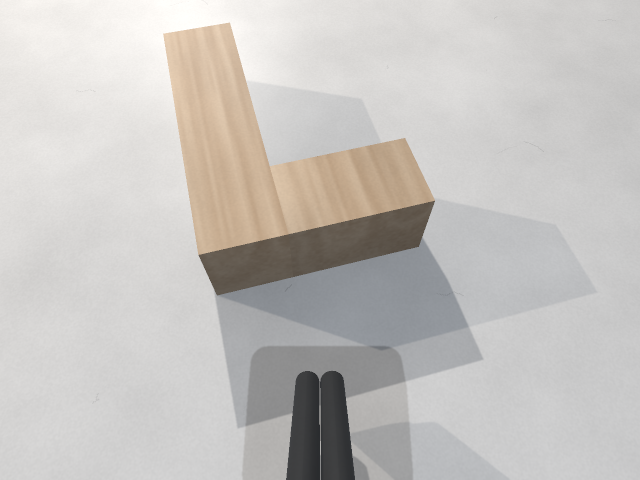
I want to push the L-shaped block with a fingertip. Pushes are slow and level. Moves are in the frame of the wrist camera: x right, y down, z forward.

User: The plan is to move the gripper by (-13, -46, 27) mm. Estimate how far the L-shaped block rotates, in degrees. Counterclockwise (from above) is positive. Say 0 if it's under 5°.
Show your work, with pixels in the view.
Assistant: The push goes from (319, 393) to (276, 218).
In the view, it goes mostly up.
The center of mass is at (260, 165). Projected to the push's height, it's at (261, 171).
The push's line passes through the center of mass.
Pushing up, through the center of mass, slides it with almost no turn.
Answer: 0

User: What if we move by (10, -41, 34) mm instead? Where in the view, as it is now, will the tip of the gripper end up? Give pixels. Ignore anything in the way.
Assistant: (349, 235)
